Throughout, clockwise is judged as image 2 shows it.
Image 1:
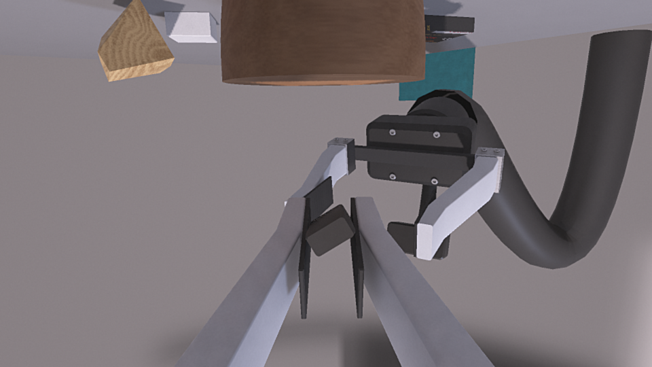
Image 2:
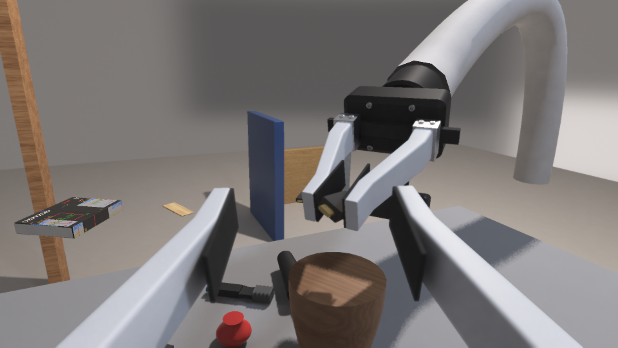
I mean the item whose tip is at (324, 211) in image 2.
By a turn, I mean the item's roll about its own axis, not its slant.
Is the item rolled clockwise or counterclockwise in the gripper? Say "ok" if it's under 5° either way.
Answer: Clockwise
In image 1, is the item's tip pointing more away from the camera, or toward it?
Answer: Away
